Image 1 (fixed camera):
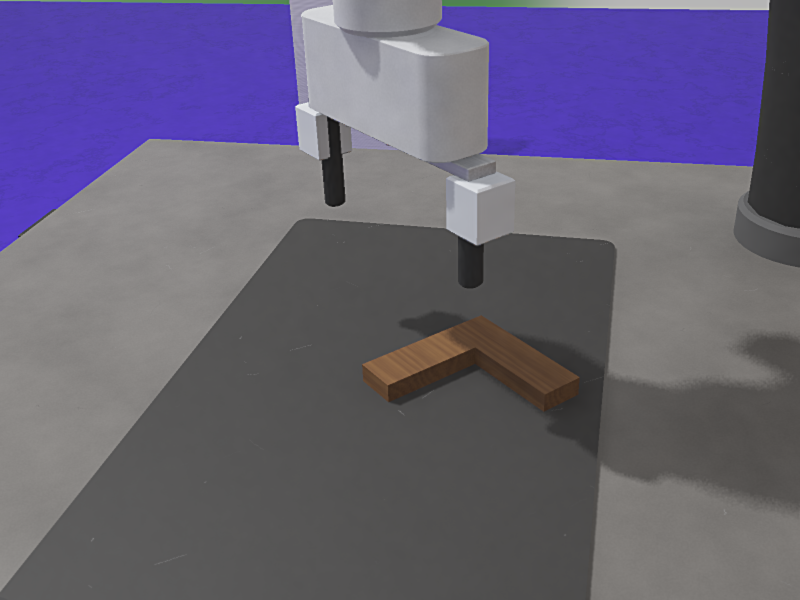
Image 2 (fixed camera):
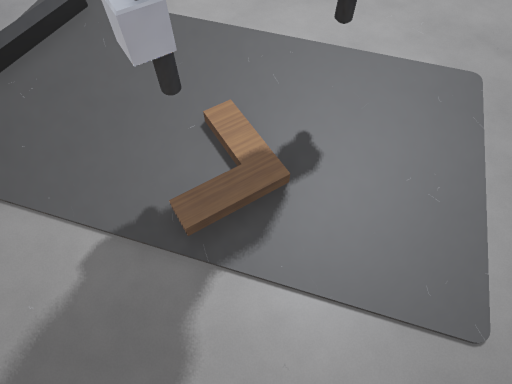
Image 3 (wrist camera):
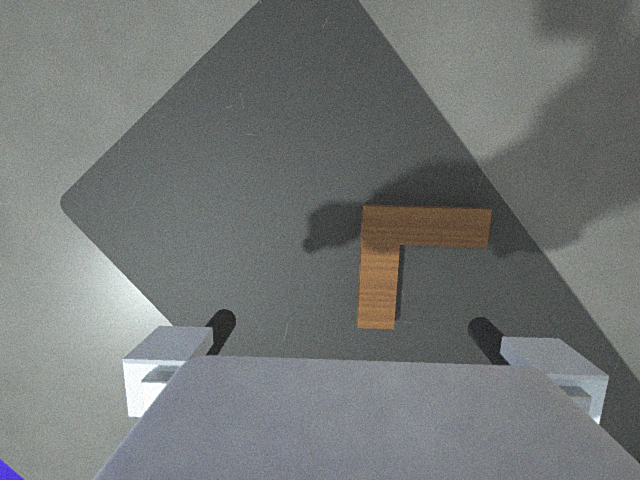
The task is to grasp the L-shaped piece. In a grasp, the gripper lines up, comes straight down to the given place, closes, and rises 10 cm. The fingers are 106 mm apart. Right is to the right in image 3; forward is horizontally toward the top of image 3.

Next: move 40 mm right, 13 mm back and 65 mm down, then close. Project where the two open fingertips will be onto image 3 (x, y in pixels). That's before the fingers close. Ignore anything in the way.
(324, 296) and (489, 301)

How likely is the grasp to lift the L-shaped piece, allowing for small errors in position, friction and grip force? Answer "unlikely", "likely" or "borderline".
likely

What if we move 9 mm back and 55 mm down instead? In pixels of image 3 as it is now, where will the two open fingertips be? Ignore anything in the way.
(261, 295) and (431, 300)

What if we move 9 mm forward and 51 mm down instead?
(258, 270) and (435, 275)

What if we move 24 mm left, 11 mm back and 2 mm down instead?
(190, 338) and (411, 346)

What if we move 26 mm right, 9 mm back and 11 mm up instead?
(289, 351) and (535, 359)

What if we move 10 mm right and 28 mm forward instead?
(255, 262) and (494, 268)

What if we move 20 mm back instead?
(239, 358) and (463, 365)
